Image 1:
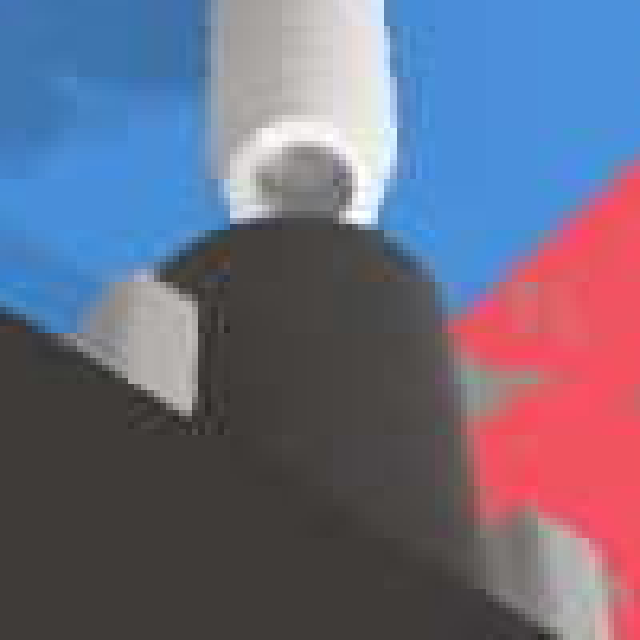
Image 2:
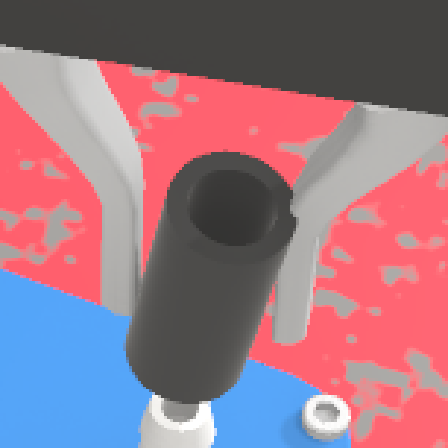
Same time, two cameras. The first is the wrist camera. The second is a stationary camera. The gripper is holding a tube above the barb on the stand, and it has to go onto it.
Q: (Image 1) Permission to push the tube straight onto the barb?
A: No. Tilt the tube's tail end 2 deg left and 8 deg closer to the camera, pivoting on its leading end. Shift the tube 0.9 mm right and 1.1 mm closer to the camera. Then guide it straight on.
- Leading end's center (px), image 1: [289, 347]
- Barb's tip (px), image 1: [304, 188]
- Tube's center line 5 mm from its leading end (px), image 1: [295, 421]
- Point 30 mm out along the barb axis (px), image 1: [318, 543]
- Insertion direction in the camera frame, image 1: [-0.03, -0.55, 0.84]
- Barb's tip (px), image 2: [180, 406]
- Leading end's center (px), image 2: [184, 351]
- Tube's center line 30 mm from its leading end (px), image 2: [231, 208]
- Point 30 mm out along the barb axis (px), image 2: [199, 247]
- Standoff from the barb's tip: 12.9 mm
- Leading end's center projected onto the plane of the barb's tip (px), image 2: [177, 416]
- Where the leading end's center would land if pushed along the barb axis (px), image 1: [285, 212]
